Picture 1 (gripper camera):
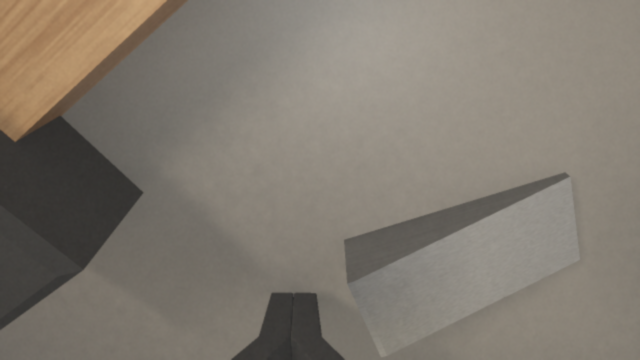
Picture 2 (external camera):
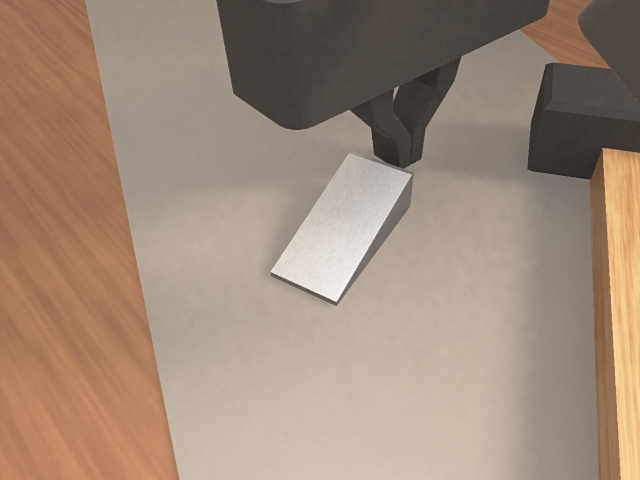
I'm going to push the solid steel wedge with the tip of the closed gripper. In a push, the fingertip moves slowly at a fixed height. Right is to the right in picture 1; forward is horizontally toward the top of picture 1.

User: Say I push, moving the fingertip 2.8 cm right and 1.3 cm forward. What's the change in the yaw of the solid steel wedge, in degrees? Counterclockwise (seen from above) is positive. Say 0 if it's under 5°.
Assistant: 0

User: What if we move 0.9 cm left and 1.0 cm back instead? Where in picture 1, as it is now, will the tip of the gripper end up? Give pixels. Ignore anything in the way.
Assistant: [270, 331]
